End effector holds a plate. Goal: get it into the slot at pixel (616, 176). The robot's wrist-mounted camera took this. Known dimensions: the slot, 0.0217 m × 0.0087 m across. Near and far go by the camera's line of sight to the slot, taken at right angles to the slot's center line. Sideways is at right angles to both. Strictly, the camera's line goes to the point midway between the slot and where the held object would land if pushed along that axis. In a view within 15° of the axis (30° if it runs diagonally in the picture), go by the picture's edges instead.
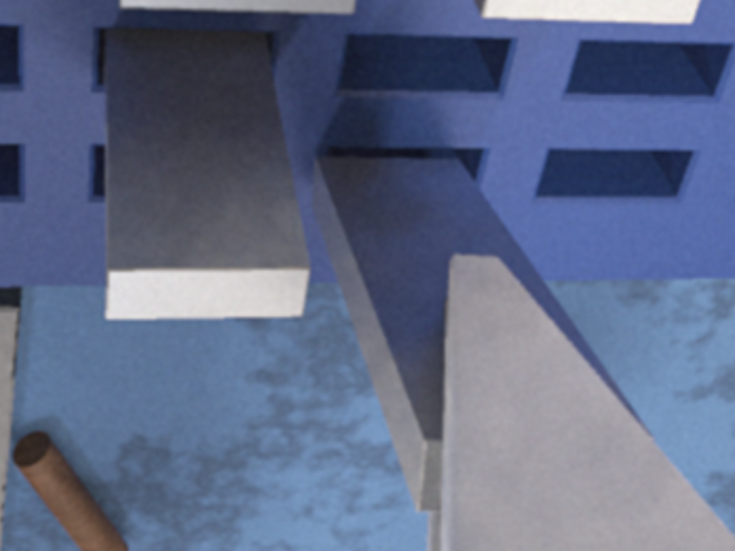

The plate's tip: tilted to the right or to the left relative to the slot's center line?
Left
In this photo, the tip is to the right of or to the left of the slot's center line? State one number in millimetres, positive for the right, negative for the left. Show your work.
Tip at (385, 181), slot at (616, 176)
Gap along the axis ≈ 2.5 mm
Pushed straight in, it lands at (381, 169)
Its miss has a component of 213.9 px to the left
Scale that way ≈ 7.23 px/mm
Offset = 213.9 / 7.23 = 29.6 mm
Final answer: -29.6
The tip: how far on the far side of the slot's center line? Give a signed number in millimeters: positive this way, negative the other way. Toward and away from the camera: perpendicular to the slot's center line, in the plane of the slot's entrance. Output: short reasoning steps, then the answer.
Tip at (385, 181), slot at (616, 176)
Gap along the axis ≈ 2.5 mm
Pushed straight in, it lands at (381, 169)
Its miss has a component of 92.0 px nearer to the camera
Scale that way ≈ 5.28 px/mm
Offset = 92.0 / 5.28 = 17.4 mm
Final answer: -17.4
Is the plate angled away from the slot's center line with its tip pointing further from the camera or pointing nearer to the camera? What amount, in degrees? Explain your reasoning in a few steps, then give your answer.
Tip at (385, 181)
30 mm back along its center line: (436, 280)
If it were straight, that would be at (434, 351)
The difference has a component of 55.2 px nearer to the camera
At about 6.08 px/mm, that's 55.2 / 6.08 = 9.1 mm
Its tail end leans asin(9.1 / 30) = 18° that way, so its tip points further from the camera
Final answer: Further, 18°
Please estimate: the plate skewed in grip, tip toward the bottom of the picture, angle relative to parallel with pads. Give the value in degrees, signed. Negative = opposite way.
0
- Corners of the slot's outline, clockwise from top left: (550, 151), (696, 153), (678, 200), (536, 199)
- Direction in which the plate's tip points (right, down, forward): [-0.13, -0.25, 0.96]
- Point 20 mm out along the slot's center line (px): (669, 277)
